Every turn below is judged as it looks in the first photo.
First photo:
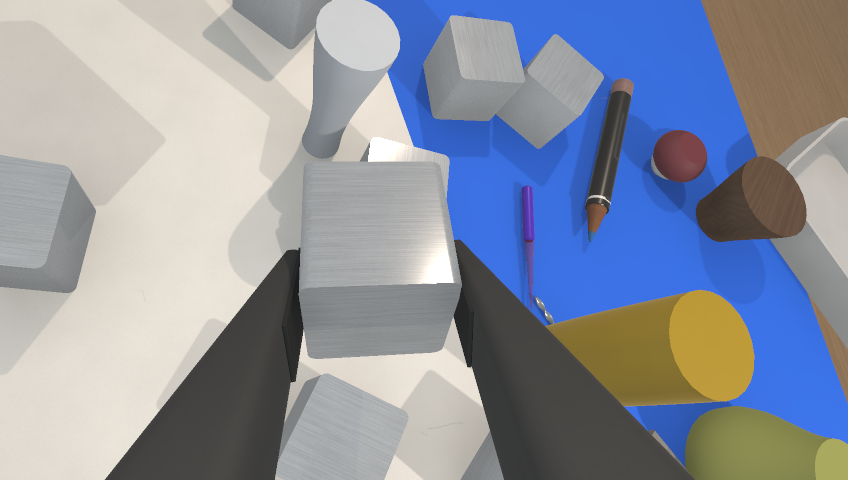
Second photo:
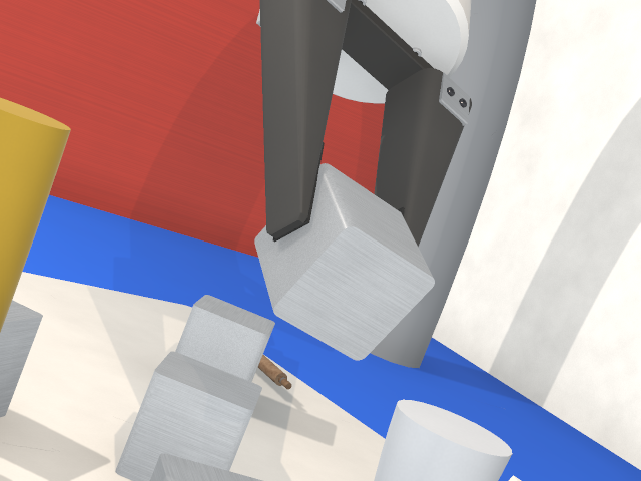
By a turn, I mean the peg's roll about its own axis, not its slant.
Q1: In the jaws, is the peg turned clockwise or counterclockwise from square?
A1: Clockwise
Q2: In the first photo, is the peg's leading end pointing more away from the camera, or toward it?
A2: Away
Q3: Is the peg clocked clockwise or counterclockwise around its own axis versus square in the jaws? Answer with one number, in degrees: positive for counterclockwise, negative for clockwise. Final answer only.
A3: -4.3
